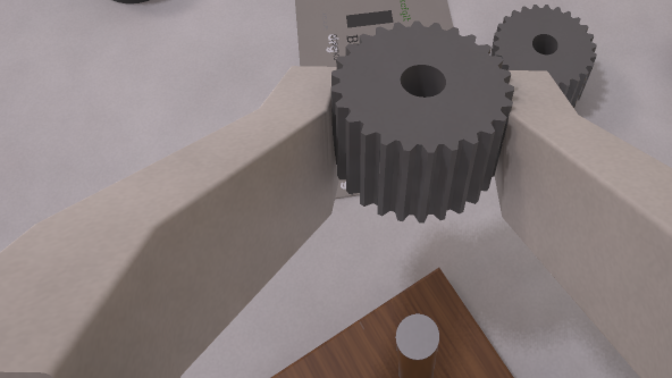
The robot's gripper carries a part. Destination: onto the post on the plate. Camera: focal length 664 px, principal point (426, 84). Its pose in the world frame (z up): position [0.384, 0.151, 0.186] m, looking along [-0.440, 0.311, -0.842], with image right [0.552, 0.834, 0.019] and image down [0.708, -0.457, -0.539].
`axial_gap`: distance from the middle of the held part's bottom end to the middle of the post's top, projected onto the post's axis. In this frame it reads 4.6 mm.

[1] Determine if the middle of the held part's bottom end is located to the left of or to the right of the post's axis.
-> left
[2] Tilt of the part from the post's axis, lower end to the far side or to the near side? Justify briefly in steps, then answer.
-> If it were straight, the part would be seen about 27° from end-on
It's seen about 39° from end-on
Its top leans 39 - 27 = 12° to the far side, so its lower end points to the near side
Answer: near side
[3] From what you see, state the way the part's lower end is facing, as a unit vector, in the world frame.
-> [0.14, -0.16, -0.98]
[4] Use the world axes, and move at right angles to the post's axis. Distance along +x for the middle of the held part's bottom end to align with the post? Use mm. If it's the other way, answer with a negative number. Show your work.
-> Move right ≈ 1.1 mm, along [0.56, 0.83, 0.00]
Move to the far side ≈ -33.4 mm, along [-0.83, 0.56, 0.00]
x: 1.1 × 0.56 + -33.4 × -0.83 = 28.3 mm
Answer: 28.3
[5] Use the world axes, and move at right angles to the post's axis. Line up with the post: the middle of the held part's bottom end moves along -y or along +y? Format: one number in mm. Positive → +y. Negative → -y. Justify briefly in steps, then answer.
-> Move right ≈ 1.1 mm, along [0.56, 0.83, 0.00]
Move to the far side ≈ -33.4 mm, along [-0.83, 0.56, 0.00]
y: 1.1 × 0.83 + -33.4 × 0.56 = -17.8 mm
Answer: -17.8
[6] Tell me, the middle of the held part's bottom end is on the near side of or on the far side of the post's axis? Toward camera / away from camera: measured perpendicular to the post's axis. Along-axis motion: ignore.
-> far side
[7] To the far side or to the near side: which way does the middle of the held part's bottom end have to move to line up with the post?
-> near side
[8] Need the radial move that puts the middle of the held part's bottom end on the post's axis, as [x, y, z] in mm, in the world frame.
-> [28.3, -17.9, 0.0]
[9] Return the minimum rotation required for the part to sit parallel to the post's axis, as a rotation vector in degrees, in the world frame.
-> [9, 8, 0]
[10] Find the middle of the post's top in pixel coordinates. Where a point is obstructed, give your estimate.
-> (417, 336)
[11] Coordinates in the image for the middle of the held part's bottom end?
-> (415, 152)
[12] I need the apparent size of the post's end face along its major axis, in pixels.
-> 46 px
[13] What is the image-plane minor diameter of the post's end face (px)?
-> 43 px
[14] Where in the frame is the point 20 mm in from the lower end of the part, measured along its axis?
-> (423, 81)
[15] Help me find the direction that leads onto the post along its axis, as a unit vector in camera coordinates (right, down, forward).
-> [-0.02, 0.54, 0.84]
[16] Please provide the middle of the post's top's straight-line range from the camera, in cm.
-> 12.4 cm
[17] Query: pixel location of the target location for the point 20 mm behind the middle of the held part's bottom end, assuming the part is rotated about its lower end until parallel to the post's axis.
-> (416, 99)
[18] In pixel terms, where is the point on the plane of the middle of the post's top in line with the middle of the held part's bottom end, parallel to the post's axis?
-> (415, 163)
